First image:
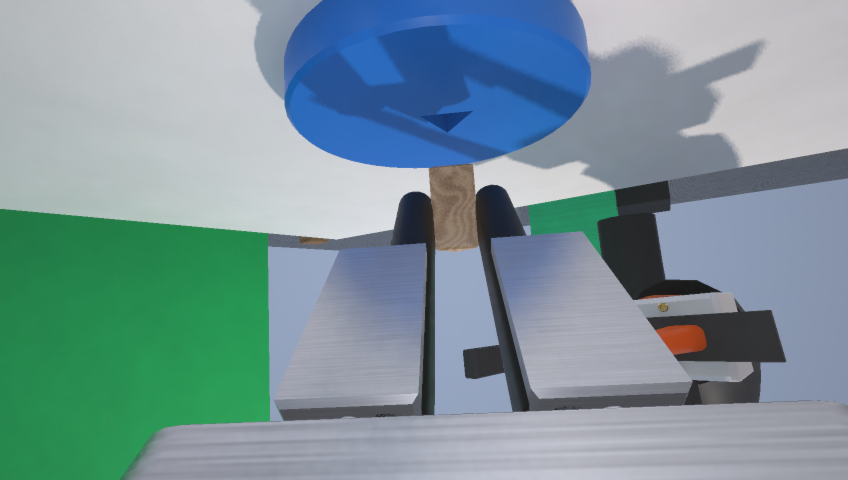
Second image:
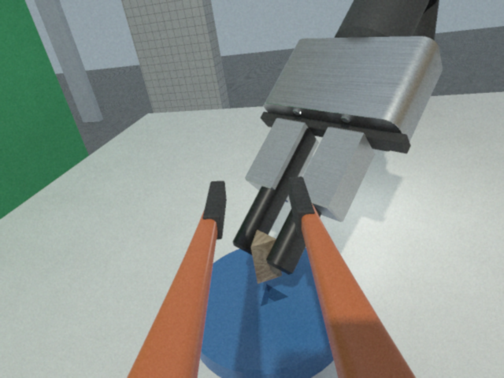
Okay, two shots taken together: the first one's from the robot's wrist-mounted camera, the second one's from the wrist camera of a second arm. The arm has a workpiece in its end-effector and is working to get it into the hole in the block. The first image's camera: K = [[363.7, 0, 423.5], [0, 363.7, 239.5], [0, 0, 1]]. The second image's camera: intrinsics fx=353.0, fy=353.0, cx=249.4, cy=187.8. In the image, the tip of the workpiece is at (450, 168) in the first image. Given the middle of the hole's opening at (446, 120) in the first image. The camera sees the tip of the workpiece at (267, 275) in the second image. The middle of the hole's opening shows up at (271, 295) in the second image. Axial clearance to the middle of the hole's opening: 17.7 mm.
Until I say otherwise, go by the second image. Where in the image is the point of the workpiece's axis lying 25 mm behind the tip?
(262, 243)
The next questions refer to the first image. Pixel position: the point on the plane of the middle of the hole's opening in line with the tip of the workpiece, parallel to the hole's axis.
(447, 121)
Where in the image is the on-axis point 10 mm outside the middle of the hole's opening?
(448, 146)
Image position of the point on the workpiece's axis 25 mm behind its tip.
(456, 237)
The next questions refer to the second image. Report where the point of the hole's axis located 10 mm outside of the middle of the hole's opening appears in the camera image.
(270, 283)
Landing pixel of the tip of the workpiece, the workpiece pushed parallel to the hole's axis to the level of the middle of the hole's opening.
(270, 296)
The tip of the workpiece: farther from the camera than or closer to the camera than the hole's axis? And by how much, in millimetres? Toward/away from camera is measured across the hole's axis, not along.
Closer, 1 mm
